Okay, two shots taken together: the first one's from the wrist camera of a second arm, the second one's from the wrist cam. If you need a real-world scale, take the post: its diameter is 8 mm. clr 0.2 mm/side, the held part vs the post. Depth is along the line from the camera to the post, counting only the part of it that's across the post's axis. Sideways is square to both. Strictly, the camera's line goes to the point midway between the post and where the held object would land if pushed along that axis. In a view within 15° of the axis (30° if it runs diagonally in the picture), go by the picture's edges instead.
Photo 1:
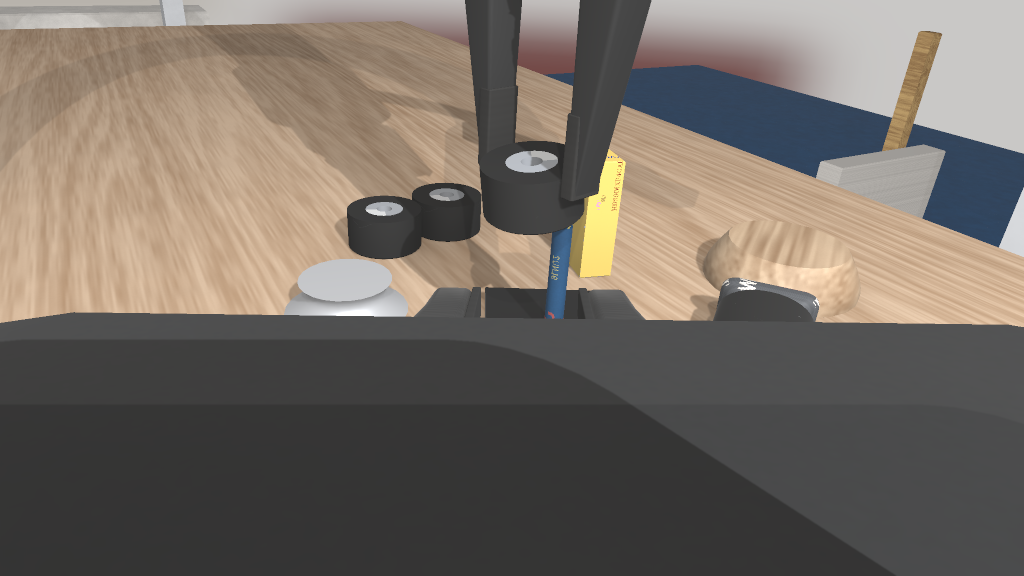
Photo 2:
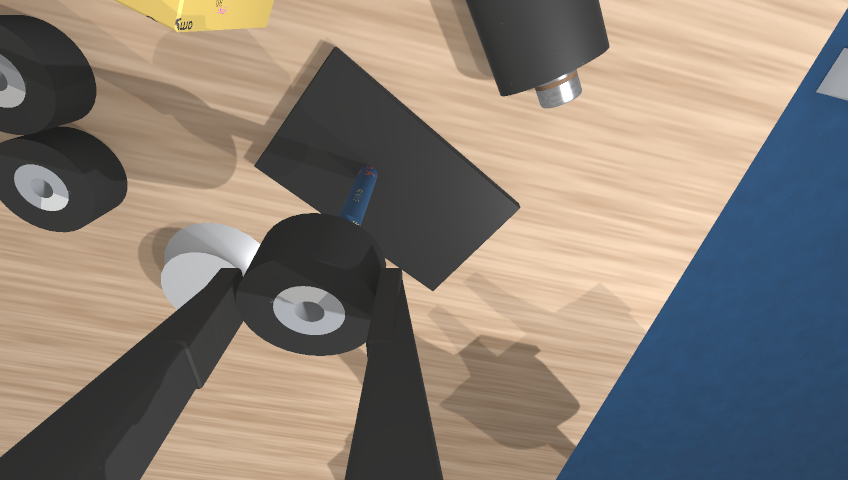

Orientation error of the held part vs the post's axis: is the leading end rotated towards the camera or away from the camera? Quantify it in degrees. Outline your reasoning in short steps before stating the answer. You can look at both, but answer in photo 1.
Leading end at (533, 210)
20 mm back along its center line: (531, 163)
If it were straight, that would be at (537, 161)
The difference has a component of 1.9 px towards the camera
At about 0.82 px/mm, that's 1.9 / 0.82 = 2.3 mm
Its rear end leans asin(2.3 / 20) = 7° that way, so its leading end points away from the camera
Final answer: Away, 7 deg

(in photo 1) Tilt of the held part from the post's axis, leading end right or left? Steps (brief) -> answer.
Leading end at (533, 210)
20 mm back along its center line: (531, 163)
If it were straight, that would be at (537, 161)
The difference has a component of 5.2 px left
At about 2.64 px/mm, that's 5.2 / 2.64 = 2.0 mm
Its rear end leans asin(2.0 / 20) = 6° that way, so its leading end points right
Final answer: Right

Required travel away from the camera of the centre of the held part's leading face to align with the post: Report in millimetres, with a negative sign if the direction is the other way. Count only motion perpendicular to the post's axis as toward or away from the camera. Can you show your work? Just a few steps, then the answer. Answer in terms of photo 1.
Photo 1: leading end at (533, 210), post at (562, 225)
Photo 2: leading end at (324, 263), post at (347, 226)
Let g be the gap along the axis, d the offset away from photo 1's camera, and s the offset to the right in photo 1
s ≈ -12.0 mm
In photo 1 it looks 4.6 mm out along the axis: 0.92 g + 0.38 d + 0.01 s = 4.6
In photo 2 it looks -2.2 mm across the axis (right is positive): -0.92 d + 0.38 s = -2.2
Solving: g = 6.2 mm, d = -2.6 mm
Final answer: 2.6
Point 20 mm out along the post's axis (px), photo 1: (567, 177)
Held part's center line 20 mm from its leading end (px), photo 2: (310, 309)
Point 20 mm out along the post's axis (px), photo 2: (334, 258)
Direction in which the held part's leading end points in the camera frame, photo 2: [-0.01, -0.60, 0.80]
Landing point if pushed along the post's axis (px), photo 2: (329, 253)
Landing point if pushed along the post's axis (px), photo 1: (532, 225)

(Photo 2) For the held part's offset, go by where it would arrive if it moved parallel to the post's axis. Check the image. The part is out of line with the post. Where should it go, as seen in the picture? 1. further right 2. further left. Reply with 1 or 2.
1

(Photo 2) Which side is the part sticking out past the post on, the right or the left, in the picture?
left
